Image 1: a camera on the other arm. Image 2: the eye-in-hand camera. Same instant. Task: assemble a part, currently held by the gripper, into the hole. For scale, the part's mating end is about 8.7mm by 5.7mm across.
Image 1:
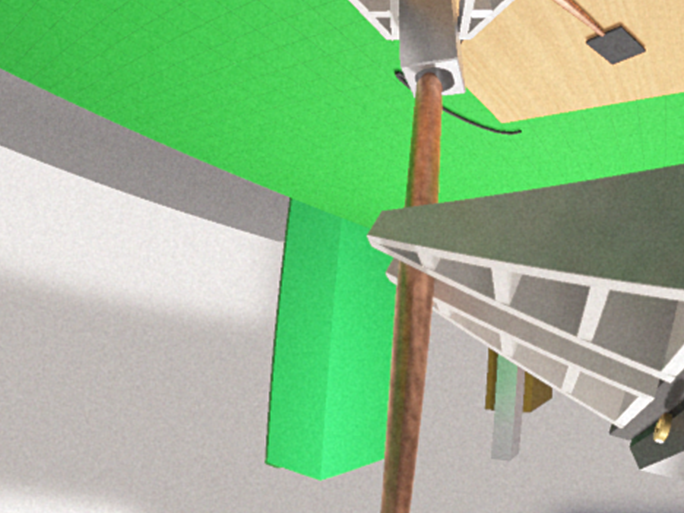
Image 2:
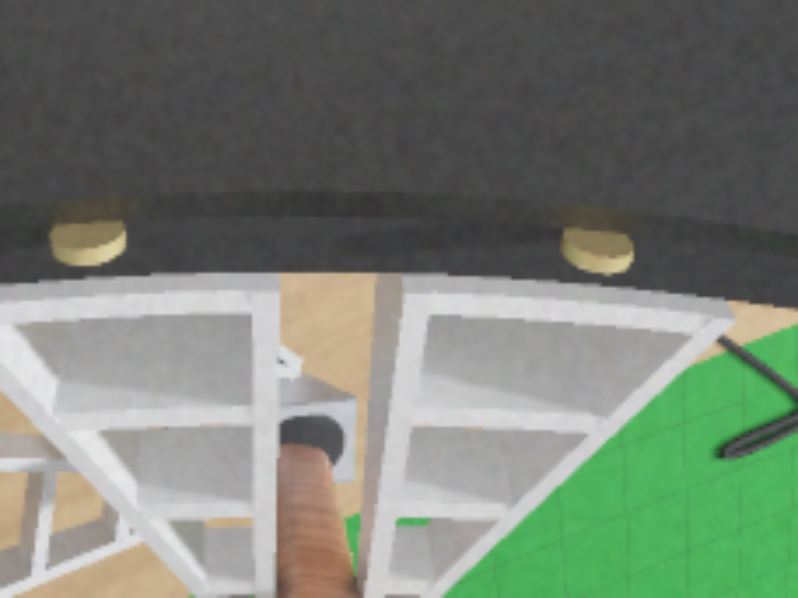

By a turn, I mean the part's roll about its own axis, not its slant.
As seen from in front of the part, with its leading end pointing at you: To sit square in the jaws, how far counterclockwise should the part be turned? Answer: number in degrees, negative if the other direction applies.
-10
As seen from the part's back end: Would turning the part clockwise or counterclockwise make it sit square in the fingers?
Counterclockwise
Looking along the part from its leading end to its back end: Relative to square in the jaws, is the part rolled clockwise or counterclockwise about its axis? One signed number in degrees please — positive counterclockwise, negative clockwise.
+10
